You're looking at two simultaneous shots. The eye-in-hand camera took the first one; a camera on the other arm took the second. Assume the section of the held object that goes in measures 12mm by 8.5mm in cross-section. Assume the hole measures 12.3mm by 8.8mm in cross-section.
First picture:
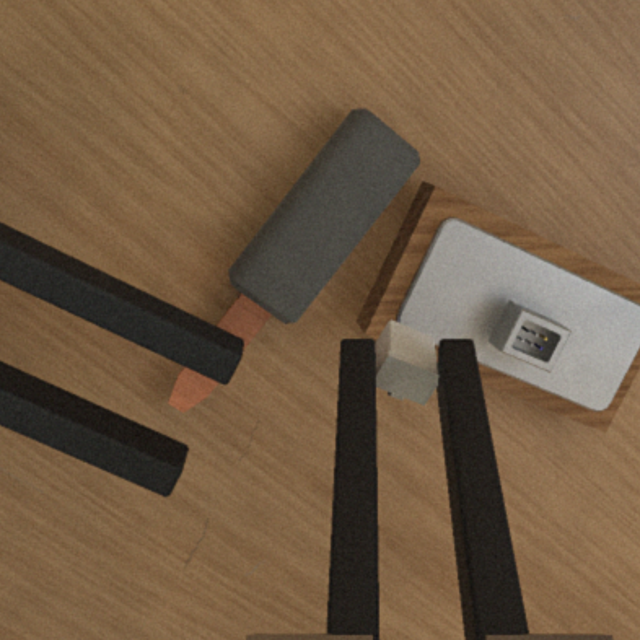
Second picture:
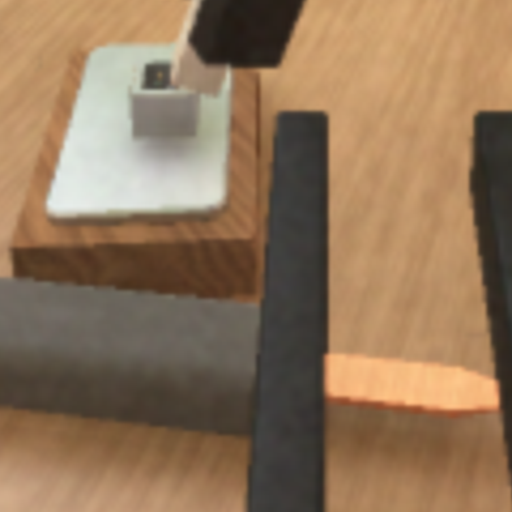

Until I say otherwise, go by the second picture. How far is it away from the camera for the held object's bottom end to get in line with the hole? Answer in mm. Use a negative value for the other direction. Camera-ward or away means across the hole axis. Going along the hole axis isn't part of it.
+43.6
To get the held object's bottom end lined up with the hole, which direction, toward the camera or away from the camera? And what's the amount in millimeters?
Away, 43.6 mm
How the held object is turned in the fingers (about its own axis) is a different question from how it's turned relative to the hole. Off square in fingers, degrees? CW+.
+26°
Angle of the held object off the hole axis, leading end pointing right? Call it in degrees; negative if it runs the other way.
-21
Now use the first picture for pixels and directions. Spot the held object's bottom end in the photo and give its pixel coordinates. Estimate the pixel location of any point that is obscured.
(404,341)
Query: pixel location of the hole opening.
(536,341)
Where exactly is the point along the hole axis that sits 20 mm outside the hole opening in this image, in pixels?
(568,364)
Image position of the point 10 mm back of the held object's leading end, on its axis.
(406,366)
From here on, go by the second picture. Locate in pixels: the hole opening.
(164,75)
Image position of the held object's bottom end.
(195,75)
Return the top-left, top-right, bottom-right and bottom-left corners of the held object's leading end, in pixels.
(173,51), (219,64), (217,99), (169,85)
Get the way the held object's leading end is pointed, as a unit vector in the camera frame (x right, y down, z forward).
[-0.35, 0.83, 0.42]
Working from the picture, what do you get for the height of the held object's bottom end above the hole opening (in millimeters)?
21.8 mm
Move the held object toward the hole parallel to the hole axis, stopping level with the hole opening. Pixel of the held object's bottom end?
(202,181)
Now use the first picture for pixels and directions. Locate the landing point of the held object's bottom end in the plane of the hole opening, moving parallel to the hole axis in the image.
(384,317)
